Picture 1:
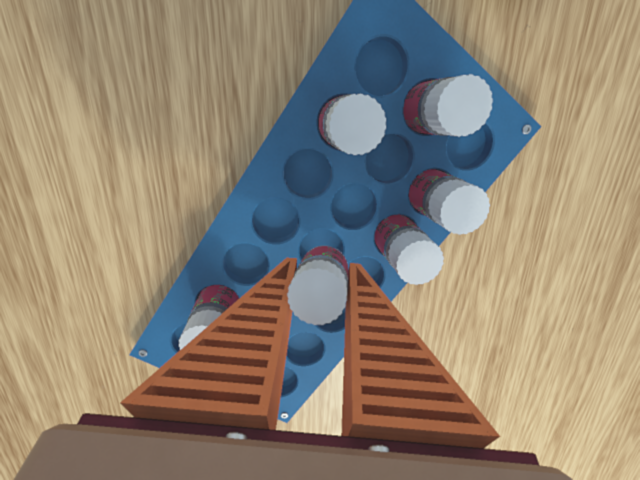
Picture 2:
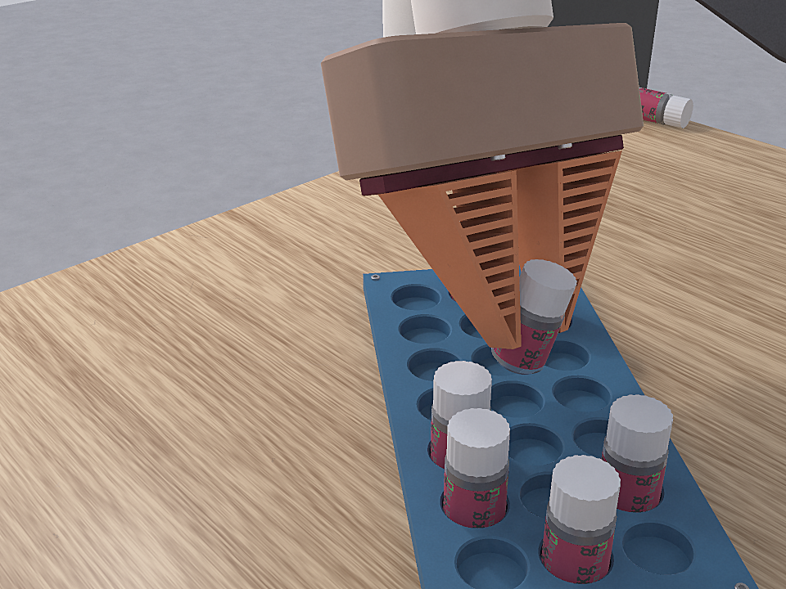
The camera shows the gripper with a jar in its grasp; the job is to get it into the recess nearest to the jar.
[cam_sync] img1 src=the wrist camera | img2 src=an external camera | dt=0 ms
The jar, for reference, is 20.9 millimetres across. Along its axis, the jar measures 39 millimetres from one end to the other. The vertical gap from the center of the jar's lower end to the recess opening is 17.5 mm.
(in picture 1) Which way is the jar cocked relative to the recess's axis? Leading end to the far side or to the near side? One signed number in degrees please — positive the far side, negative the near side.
13
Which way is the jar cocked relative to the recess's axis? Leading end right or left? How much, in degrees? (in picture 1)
right, 7 deg
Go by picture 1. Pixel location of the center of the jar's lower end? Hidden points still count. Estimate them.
[324, 267]
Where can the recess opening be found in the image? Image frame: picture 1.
[321, 250]
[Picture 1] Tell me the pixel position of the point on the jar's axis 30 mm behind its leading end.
[319, 288]
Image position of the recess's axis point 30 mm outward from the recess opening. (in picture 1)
[328, 277]
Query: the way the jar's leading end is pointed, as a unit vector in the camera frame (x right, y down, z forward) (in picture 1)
[0.07, -0.19, 0.98]
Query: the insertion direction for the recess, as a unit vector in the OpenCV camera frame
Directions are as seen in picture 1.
[-0.10, -0.36, 0.93]
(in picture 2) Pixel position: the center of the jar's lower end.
[516, 360]
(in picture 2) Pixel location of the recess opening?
[514, 398]
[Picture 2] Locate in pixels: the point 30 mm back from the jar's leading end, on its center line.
[541, 295]
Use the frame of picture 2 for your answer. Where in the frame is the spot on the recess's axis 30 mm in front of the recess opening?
[519, 334]
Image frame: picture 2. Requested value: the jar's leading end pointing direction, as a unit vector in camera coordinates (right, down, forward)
[-0.24, 0.82, 0.52]
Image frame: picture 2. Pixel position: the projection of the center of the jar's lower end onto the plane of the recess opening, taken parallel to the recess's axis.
[513, 397]
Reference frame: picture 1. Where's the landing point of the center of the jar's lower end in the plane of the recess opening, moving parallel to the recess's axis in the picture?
[321, 252]
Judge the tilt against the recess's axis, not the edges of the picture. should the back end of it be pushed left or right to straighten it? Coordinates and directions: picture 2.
left
